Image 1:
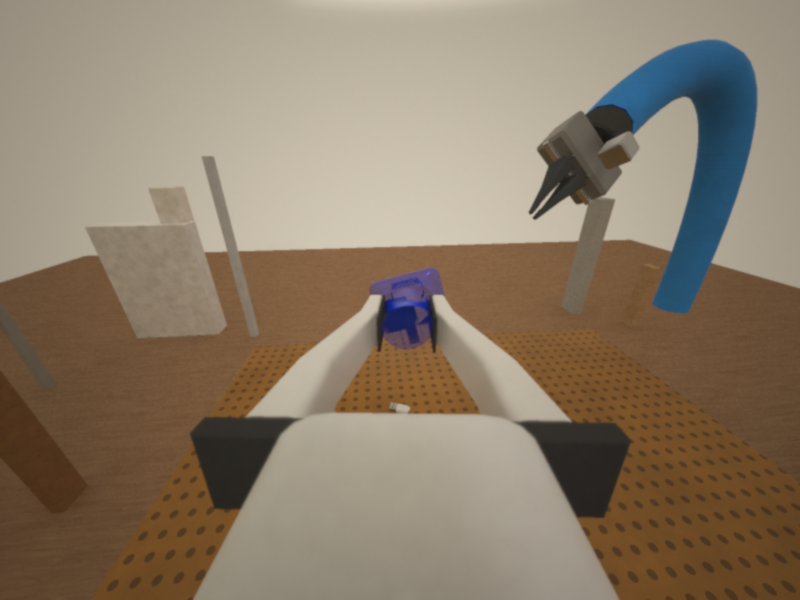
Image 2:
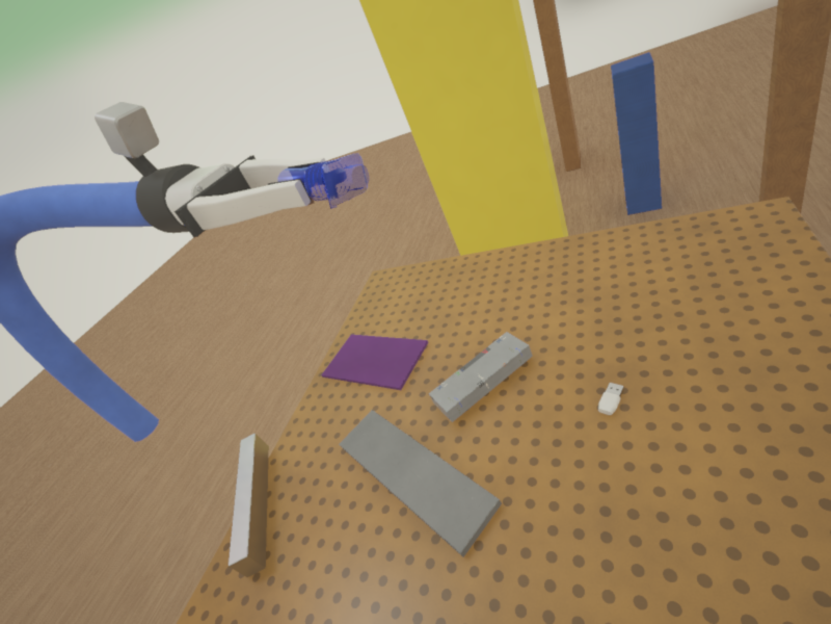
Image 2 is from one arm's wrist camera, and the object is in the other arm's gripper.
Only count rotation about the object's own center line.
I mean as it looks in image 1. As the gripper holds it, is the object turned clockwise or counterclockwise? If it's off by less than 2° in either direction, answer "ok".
Counterclockwise

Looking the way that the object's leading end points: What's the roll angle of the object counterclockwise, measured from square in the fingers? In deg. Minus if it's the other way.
15.3

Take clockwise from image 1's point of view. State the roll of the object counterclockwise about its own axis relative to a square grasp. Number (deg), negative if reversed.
15.3
